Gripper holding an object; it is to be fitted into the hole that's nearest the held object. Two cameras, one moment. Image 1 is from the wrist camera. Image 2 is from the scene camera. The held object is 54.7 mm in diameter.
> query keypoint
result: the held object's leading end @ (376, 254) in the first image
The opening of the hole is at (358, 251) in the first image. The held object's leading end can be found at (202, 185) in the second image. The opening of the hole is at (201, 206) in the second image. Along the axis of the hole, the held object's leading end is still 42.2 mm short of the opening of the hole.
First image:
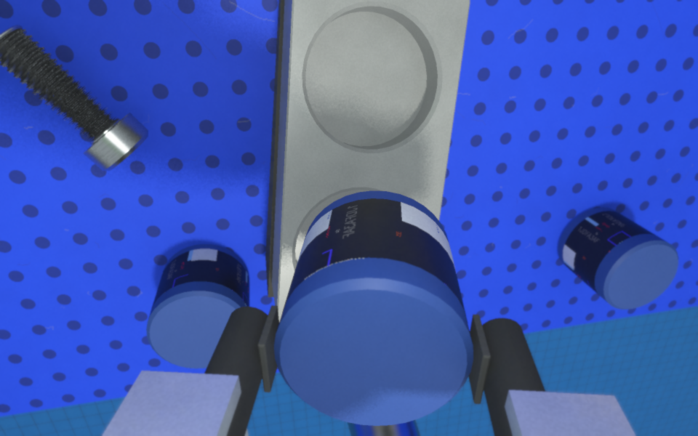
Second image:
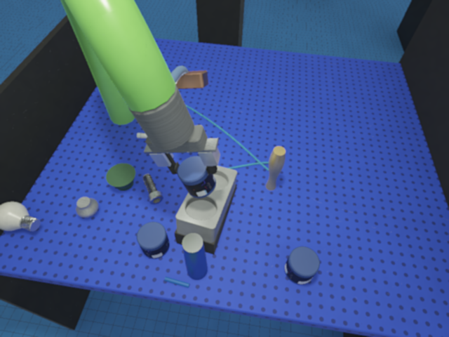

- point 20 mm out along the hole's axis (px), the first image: (368, 266)
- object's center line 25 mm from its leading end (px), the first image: (374, 295)
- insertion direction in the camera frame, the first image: [-0.22, -0.27, 0.94]
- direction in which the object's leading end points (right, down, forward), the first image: [0.06, -0.49, 0.87]
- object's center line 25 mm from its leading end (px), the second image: (197, 178)
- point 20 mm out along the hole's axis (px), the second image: (201, 199)
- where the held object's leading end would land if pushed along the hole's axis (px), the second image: (201, 201)
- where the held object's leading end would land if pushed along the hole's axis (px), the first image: (351, 224)
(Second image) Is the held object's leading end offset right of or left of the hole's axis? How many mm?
0.2 mm right
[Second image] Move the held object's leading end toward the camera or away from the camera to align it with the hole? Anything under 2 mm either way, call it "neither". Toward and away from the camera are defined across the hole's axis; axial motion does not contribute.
toward
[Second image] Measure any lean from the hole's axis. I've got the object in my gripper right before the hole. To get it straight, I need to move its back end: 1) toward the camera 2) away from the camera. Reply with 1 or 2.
2
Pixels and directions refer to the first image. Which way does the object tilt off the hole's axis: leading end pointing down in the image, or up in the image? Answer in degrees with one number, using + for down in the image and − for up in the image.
-13
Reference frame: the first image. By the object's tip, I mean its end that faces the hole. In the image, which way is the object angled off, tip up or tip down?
Tip up
